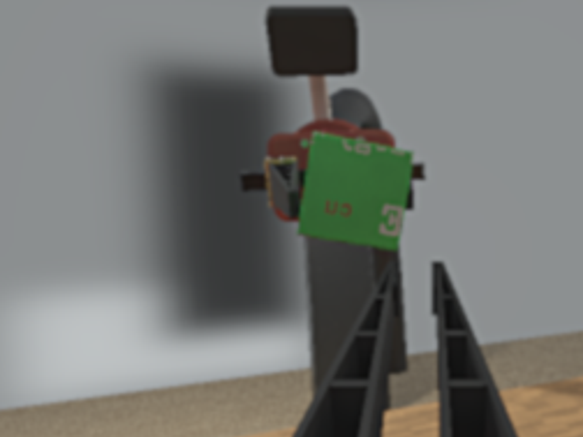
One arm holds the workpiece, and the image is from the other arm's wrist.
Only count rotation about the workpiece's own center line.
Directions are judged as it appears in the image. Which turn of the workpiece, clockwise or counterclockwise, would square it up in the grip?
counterclockwise
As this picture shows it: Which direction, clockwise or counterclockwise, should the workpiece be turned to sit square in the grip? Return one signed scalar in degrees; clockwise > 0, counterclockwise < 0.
-14
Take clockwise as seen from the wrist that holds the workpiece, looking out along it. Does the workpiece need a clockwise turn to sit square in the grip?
yes
